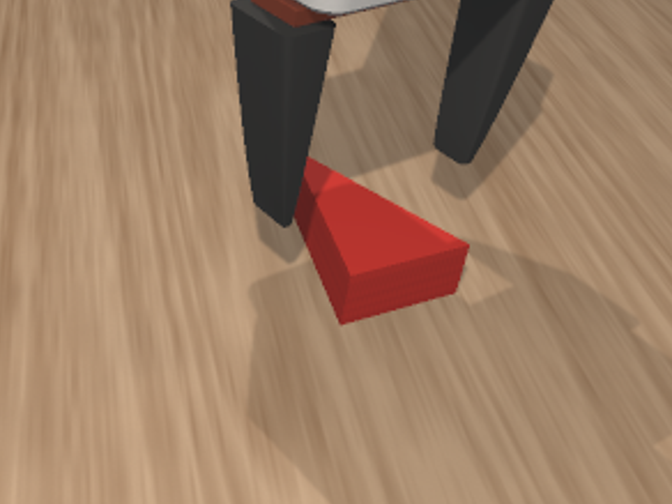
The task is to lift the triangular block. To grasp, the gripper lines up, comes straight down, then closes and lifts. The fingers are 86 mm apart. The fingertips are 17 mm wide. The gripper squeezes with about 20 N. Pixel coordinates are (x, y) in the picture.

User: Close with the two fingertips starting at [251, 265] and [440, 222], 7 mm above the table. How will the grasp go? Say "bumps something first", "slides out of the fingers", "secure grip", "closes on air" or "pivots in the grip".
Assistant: secure grip
